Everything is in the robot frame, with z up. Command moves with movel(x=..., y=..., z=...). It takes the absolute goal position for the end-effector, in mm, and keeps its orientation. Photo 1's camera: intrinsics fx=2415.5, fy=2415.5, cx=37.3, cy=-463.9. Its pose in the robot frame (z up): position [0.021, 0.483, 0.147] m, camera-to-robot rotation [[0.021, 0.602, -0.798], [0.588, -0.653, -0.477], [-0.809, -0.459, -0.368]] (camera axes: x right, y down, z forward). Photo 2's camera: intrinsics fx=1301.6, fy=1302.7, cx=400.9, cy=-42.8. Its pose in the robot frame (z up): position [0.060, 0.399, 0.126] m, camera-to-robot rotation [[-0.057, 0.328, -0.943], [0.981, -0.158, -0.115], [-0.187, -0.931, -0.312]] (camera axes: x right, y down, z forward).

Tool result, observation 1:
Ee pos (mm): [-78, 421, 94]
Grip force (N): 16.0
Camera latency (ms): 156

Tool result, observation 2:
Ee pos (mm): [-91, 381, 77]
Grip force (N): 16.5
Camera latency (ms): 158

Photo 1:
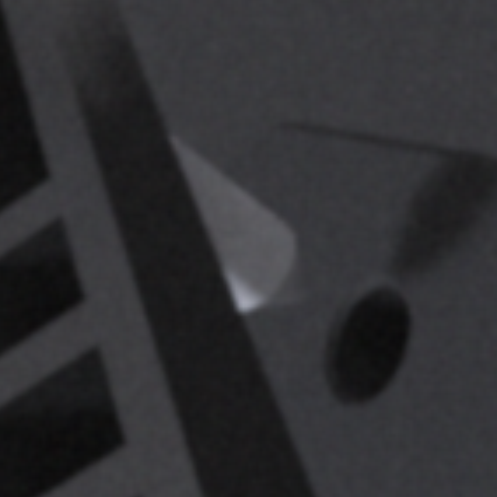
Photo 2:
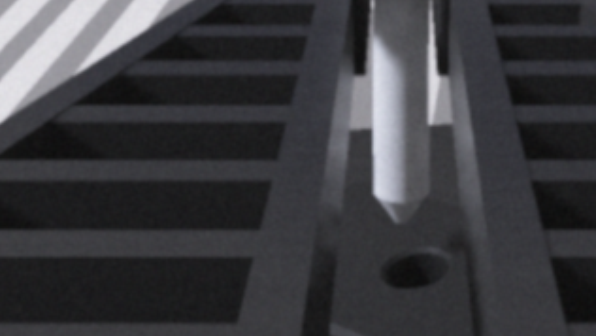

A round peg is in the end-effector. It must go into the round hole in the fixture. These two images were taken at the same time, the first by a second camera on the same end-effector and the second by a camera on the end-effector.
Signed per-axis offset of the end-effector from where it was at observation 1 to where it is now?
[-13, -40, -17]
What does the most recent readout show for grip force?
16.5 N
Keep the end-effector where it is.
movel(x=-91, y=381, z=77)
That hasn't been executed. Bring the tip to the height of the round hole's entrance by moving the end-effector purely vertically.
movel(x=-91, y=381, z=71)
